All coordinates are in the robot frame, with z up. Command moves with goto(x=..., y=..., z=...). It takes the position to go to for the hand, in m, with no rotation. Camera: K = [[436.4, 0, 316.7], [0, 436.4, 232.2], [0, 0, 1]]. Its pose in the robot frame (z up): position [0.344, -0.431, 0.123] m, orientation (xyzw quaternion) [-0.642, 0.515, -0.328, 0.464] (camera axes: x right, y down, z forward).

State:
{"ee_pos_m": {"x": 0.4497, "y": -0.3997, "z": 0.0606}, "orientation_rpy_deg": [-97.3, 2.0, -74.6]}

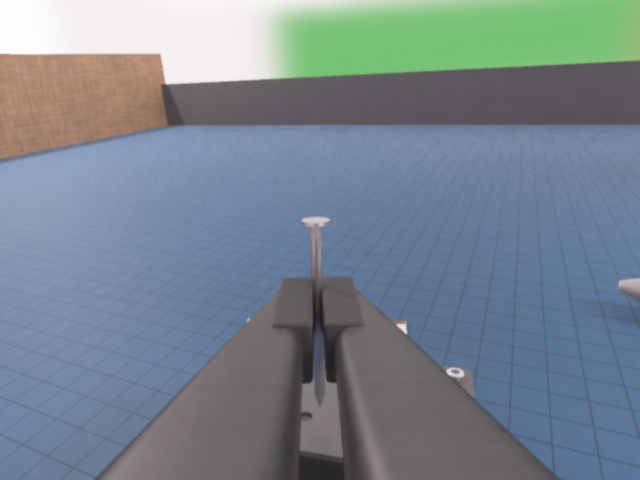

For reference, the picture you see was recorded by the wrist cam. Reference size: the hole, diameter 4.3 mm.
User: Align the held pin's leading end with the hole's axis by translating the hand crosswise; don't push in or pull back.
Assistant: goto(x=0.4505, y=-0.3948, z=0.0605)

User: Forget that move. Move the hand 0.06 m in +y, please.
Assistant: goto(x=0.4497, y=-0.3397, z=0.0606)
